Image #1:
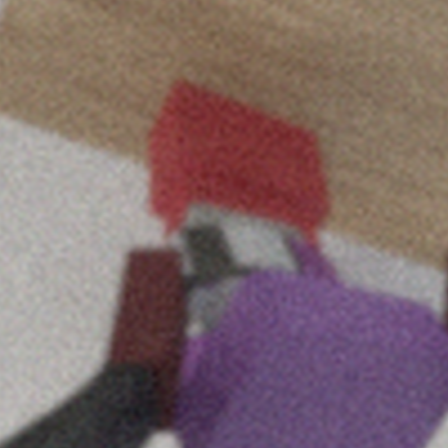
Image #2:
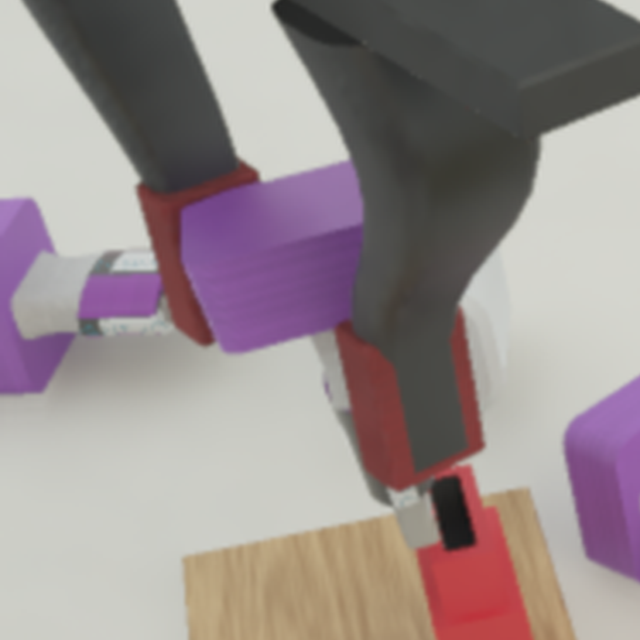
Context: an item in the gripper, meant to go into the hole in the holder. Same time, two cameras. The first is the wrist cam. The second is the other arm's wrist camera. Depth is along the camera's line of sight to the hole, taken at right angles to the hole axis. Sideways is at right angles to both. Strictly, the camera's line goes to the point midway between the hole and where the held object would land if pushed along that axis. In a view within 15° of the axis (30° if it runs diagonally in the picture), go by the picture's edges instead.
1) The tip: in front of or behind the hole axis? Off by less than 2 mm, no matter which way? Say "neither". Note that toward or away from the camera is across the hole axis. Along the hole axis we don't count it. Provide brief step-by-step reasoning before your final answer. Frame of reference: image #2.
Image #2: tip at (418, 519), hole at (452, 512)
Image #1: tip at (241, 226), hole at (244, 246)
Let g be the gap along the axis, d the offset away from image #2's camera, and s the offset to the right in image #2
s ≈ -4.5 mm
In image #2 it looks 0.0 mm out along the axis: 0.84 g + 0.55 d + 0.01 s = 0.0
In image #1 it looks -0.1 mm across the axis (right is positive): 0.87 d - 0.49 s = -0.1
Solving: g = 1.8 mm, d = -2.6 mm
Final answer: In front
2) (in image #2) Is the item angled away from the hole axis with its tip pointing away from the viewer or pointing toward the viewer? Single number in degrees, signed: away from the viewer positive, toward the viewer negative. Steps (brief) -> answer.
Tip at (418, 519)
30 mm back along its center line: (337, 311)
If it were straight, that would be at (364, 321)
The difference has a component of 18.5 px away from the viewer
At about 3.87 px/mm, that's 18.5 / 3.87 = 4.8 mm
Its back end leans asin(4.8 / 30) = 9° that way, so its tip points toward the viewer
Final answer: -9
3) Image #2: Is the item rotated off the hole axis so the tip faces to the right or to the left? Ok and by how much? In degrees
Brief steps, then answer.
Tip at (418, 519)
30 mm back along its center line: (337, 311)
If it were straight, that would be at (364, 321)
The difference has a component of 24.1 px to the left
At about 8.38 px/mm, that's 24.1 / 8.38 = 2.9 mm
Its back end leans asin(2.9 / 30) = 6° that way, so its tip points to the right
Final answer: Right, 6°
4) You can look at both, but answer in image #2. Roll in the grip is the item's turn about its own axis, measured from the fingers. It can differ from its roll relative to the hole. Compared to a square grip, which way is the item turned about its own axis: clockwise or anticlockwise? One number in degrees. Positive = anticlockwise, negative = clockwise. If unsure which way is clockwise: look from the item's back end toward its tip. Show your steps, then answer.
Across its tip, its midline runs from (403, 523) to (433, 514)
Square in the fingers, that would run from (405, 526) to (431, 512)
So it's rolled about 27° clockwise
Final answer: -27
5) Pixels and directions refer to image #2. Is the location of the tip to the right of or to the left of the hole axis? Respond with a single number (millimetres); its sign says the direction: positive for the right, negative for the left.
-4.5
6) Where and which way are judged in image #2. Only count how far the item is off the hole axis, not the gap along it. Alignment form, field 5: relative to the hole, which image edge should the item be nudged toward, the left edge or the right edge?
Right edge
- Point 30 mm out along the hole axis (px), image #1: (257, 384)
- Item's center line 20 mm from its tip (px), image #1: (277, 308)
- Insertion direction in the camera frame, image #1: [-0.10, -0.61, 0.78]
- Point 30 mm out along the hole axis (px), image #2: (401, 316)
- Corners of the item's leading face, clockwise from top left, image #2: (397, 498), (427, 489), (440, 541), (409, 550)
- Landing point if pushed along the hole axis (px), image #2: (421, 529)
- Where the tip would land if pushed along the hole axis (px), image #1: (240, 219)
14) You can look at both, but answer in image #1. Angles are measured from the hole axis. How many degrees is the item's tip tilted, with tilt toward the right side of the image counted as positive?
-11°
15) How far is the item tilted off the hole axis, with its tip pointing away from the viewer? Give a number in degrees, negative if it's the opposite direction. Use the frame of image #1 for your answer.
0
